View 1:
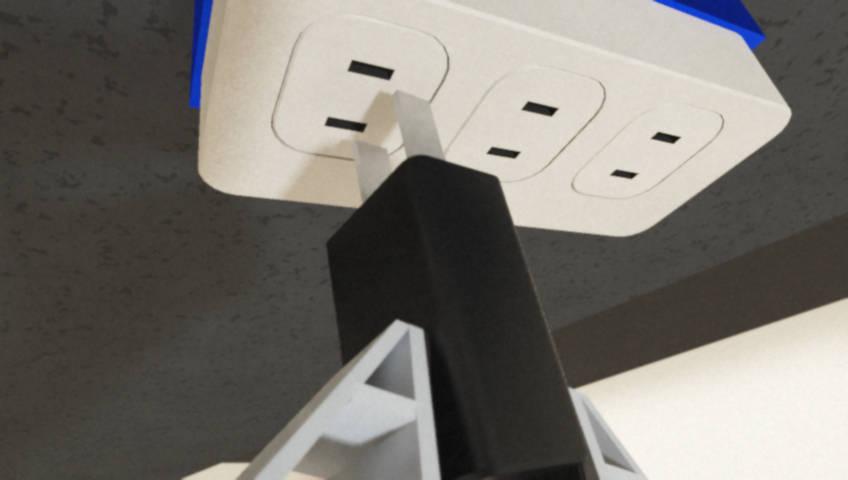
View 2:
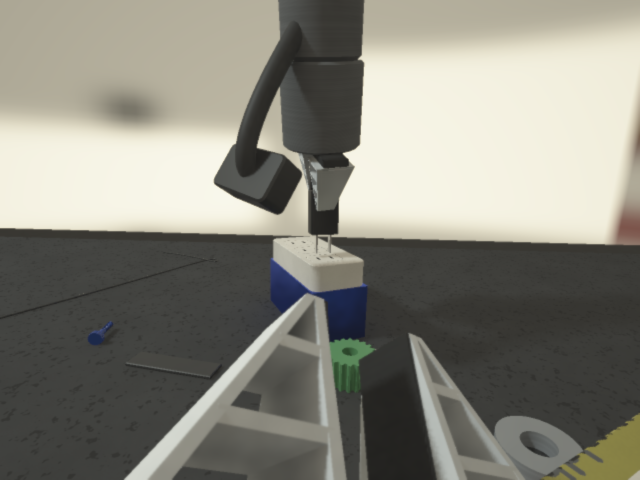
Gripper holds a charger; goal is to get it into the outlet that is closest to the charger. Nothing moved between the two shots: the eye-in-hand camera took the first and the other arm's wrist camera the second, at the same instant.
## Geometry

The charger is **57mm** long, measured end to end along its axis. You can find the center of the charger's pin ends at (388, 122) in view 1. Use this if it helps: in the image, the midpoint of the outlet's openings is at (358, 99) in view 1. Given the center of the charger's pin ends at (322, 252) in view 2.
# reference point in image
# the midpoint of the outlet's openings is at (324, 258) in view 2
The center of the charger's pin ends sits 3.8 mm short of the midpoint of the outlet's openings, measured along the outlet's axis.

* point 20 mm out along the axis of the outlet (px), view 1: (373, 198)
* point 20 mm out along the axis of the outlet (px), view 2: (325, 236)
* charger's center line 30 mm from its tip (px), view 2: (323, 220)
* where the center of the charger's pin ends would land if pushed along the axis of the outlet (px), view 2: (322, 256)
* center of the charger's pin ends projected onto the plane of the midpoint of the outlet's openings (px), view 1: (385, 105)

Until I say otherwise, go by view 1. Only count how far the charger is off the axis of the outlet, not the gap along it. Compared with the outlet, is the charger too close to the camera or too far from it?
Too far

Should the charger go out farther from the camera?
No

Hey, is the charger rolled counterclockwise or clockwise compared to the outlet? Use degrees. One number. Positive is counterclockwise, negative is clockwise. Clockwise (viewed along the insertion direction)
-11

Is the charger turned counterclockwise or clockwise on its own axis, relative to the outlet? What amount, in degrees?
clockwise, 11°

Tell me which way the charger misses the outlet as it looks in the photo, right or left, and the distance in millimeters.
Right, 4.4 millimeters

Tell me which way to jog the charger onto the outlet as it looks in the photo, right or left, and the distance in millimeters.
Left, 4.4 millimeters

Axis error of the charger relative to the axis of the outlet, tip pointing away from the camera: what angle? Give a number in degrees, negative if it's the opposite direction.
-1

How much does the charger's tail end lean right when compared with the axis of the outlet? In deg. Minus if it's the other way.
2

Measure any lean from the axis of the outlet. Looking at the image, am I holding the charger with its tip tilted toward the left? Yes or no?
Yes

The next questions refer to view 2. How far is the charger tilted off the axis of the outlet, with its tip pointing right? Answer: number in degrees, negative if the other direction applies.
1

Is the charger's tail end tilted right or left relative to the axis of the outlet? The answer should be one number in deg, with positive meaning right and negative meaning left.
-1

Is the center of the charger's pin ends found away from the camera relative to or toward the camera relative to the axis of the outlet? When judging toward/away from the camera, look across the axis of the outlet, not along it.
away

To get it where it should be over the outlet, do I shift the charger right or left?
right

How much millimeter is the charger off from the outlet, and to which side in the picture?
2.1 mm to the left
